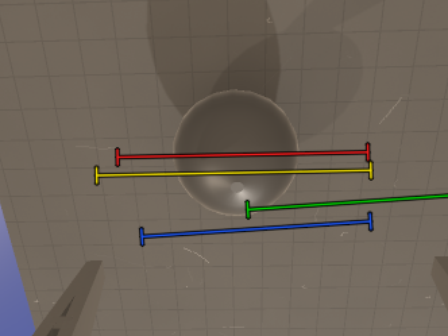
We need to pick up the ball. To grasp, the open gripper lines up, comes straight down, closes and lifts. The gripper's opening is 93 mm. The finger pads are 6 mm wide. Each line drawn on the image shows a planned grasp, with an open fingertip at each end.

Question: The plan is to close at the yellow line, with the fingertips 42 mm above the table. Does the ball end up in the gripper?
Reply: No.
